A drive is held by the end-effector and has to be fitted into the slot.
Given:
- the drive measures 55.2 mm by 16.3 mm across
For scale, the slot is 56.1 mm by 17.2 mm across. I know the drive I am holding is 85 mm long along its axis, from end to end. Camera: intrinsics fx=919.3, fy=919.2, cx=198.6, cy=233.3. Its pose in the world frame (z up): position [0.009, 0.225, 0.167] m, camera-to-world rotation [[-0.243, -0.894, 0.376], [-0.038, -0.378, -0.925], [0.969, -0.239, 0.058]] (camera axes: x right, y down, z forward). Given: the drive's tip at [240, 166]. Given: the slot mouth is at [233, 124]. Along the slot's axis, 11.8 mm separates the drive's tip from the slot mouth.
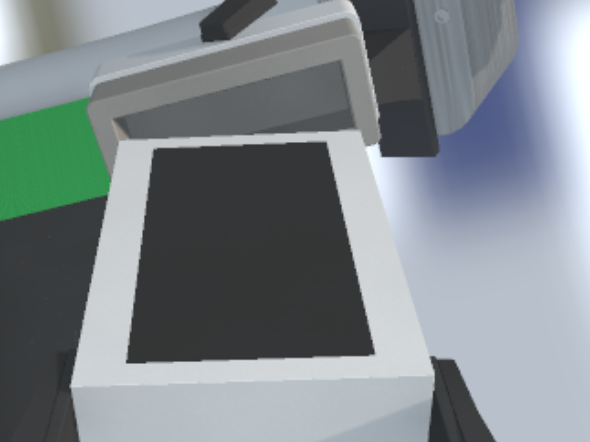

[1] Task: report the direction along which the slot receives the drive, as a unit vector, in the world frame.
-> [0.74, -0.64, 0.20]
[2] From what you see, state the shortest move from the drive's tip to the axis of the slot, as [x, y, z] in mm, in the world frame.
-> [4.1, 4.6, -0.5]
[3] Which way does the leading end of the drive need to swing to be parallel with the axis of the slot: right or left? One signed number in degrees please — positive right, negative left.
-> 1
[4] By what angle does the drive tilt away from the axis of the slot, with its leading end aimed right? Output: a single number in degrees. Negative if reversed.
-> -1
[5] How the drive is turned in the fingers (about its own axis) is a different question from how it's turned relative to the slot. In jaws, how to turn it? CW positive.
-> +3°
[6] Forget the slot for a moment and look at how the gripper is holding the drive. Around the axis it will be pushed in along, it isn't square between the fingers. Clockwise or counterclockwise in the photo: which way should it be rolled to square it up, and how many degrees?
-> clockwise, 3 degrees
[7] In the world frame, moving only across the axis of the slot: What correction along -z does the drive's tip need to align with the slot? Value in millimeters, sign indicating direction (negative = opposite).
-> 0.5
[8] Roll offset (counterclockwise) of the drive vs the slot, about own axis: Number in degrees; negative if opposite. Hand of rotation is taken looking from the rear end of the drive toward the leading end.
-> -13
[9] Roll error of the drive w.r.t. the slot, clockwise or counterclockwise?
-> Clockwise
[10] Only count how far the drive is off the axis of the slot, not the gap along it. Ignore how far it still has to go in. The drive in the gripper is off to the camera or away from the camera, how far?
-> Away from the camera, 6.0 mm.
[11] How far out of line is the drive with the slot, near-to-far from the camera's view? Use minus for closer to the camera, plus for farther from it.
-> +6.0 mm
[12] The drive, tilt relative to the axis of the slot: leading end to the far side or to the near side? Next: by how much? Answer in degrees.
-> 4 degrees to the near side
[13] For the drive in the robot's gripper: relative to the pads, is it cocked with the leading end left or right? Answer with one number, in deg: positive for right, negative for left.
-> -1
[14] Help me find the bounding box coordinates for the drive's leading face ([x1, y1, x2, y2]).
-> [119, 129, 360, 201]
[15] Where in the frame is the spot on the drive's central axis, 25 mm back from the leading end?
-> [242, 222]
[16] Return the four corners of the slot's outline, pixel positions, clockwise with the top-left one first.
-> [112, 120], [340, 61], [354, 128], [134, 182]
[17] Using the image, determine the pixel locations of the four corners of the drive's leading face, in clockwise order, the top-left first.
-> [119, 140], [360, 129], [357, 192], [126, 201]
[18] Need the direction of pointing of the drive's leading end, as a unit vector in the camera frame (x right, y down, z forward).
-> [0.01, -0.53, 0.85]
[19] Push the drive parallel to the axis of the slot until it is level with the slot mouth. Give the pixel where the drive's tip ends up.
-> [239, 146]
